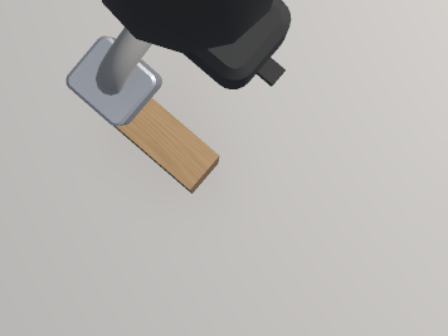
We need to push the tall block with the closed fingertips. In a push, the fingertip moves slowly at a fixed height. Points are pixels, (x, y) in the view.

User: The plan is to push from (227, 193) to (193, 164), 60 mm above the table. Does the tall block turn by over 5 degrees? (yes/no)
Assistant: no
